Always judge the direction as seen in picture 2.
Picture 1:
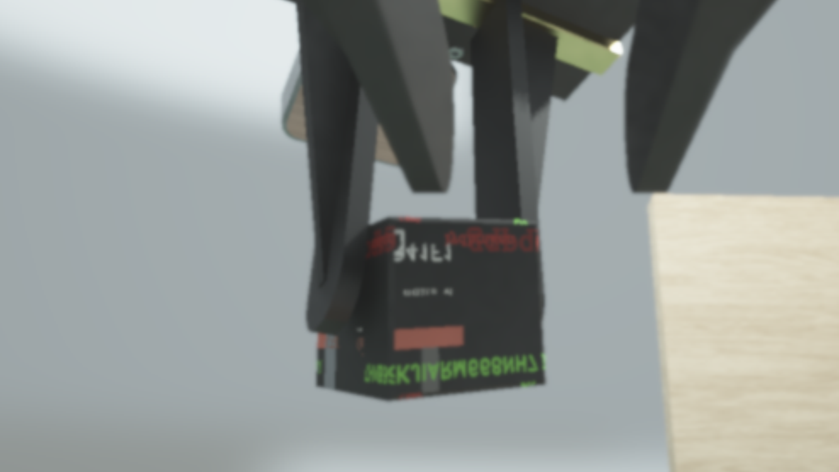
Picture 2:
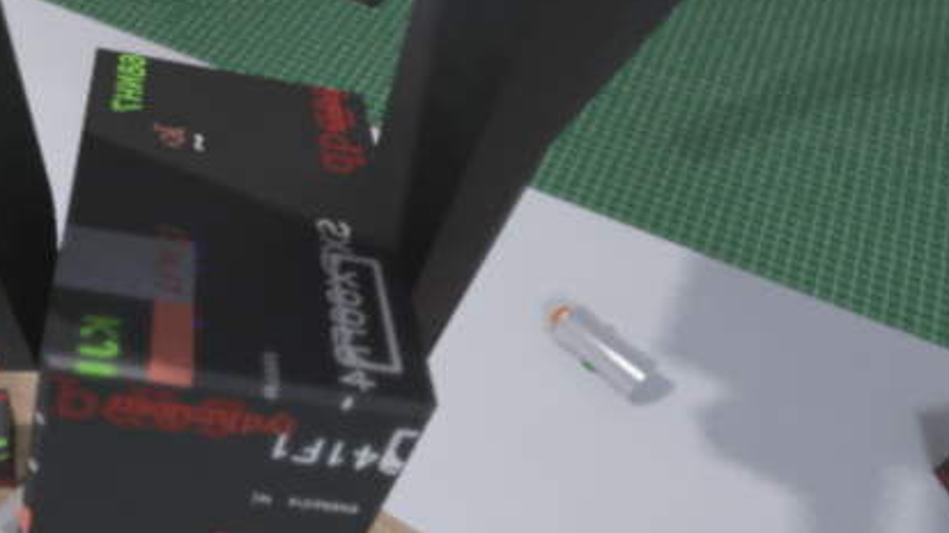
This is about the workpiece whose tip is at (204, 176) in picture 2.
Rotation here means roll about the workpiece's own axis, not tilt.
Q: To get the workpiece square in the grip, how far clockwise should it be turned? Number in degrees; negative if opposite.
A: -12
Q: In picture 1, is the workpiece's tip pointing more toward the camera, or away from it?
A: toward
